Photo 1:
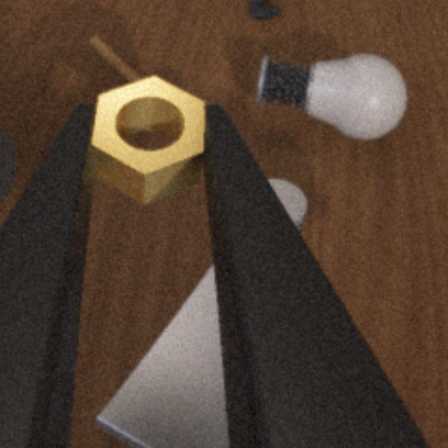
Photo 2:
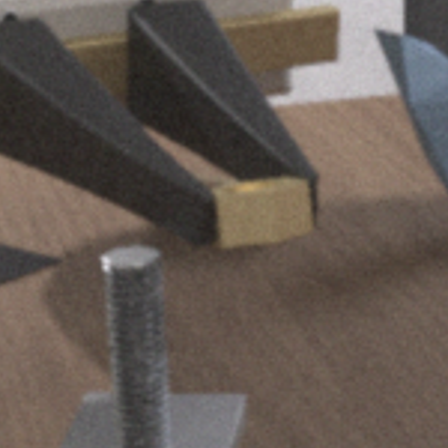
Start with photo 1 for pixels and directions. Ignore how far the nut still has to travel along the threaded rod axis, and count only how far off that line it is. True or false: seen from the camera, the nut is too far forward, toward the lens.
False
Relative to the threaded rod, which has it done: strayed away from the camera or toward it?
away
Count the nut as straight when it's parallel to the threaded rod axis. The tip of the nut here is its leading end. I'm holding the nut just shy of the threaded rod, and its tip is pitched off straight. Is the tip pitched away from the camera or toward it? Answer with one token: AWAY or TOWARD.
AWAY
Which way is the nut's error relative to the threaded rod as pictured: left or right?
Left
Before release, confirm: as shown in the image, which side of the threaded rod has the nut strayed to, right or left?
Left
